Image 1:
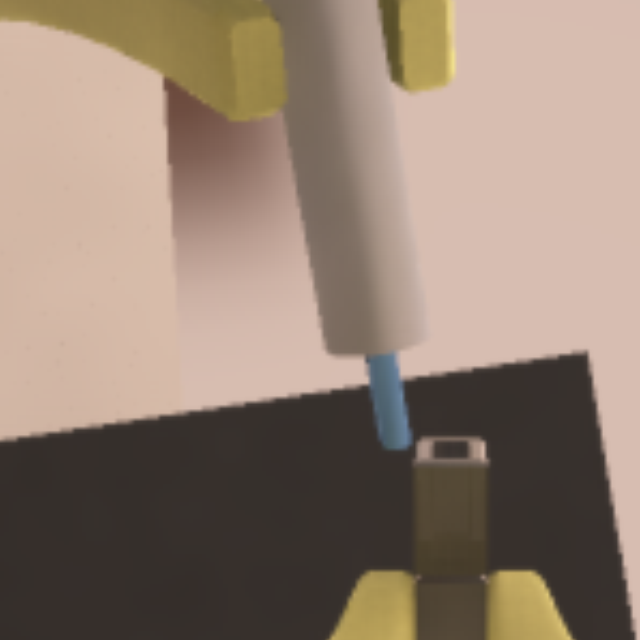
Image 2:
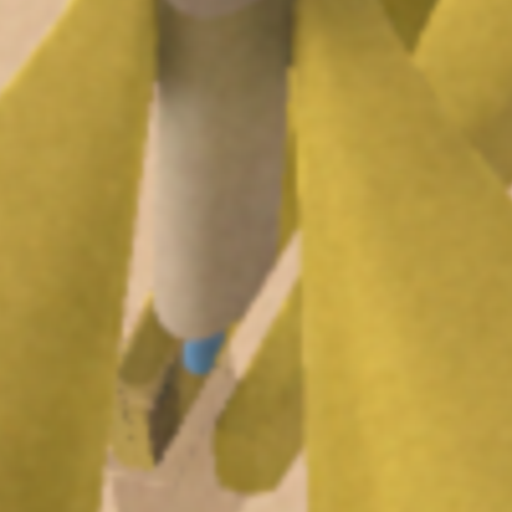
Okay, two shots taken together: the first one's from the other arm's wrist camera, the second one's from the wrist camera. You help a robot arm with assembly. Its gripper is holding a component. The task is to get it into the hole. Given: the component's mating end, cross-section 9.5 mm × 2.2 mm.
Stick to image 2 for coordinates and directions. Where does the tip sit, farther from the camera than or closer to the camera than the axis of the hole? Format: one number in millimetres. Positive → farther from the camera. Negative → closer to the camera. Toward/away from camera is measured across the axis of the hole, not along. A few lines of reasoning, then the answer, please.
Image 2: tip at (212, 332), hole at (156, 338)
Image 1: tip at (394, 439), hole at (451, 449)
Let g be the gap along the axis, d the offset away from image 2's camera, and s the offset to the right in image 2
s ≈ 4.4 mm
In image 2 it looks -0.5 mm out along the axis: 0.71 g + 0.71 d - 0.01 s = -0.5
In image 1 it looks 0.8 mm out along the axis: 0.99 g - 0.13 d - 0.08 s = 0.8
Solving: g = 1.0 mm, d = -1.6 mm
So: -1.6
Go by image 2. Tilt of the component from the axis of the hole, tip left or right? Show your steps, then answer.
Tip at (212, 332)
30 mm back along its center line: (227, 25)
If it were straight, that would be at (156, 22)
The difference has a component of 69.0 px right
At about 14.68 px/mm, that's 69.0 / 14.68 = 4.7 mm
Its back end leans asin(4.7 / 30) = 9° that way, so its tip points left
So: Left
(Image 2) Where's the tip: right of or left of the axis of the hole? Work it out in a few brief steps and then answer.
Tip at (212, 332), hole at (156, 338)
Gap along the axis ≈ 0.9 mm
Pushed straight in, it lands at (214, 341)
Its miss has a component of 56.4 px right
Scale that way ≈ 12.92 px/mm
Offset = 56.4 / 12.92 = 4.4 mm
So: Right
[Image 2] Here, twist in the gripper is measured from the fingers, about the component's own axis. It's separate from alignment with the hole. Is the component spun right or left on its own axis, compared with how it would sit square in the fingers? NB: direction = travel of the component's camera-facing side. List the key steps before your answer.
Across its tip, its midline runs from (199, 329) to (225, 335)
Square in the fingers, that would run from (199, 331) to (226, 333)
So it's rolled about 14° left
So: Left
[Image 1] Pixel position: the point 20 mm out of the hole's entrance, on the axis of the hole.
(451, 193)
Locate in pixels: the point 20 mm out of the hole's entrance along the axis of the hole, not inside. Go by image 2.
(115, 142)
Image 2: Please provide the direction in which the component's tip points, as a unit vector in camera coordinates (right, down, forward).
[-0.02, 0.79, 0.61]
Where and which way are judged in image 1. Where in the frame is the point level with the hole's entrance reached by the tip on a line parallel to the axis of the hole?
(394, 450)
